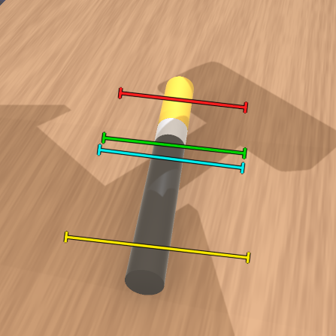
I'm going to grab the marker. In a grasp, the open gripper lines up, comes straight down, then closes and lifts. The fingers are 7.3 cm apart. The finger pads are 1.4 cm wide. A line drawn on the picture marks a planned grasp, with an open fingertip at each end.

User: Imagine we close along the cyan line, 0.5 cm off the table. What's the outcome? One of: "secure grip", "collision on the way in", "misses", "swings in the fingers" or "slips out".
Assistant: secure grip
